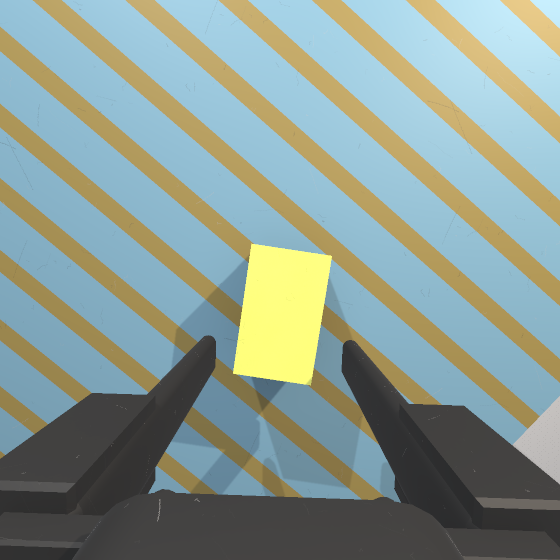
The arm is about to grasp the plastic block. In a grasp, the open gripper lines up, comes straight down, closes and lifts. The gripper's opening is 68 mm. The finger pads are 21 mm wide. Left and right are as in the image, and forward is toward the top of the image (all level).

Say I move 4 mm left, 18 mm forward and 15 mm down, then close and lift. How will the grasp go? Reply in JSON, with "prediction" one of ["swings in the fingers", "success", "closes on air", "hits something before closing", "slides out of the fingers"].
{"prediction": "success"}

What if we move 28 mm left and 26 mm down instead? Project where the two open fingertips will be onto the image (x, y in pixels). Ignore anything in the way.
(181, 340) and (289, 344)

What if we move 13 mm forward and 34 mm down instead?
(227, 317) and (331, 321)

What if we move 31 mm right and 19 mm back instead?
(273, 387) and (397, 391)

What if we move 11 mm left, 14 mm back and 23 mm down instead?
(207, 363) and (316, 366)
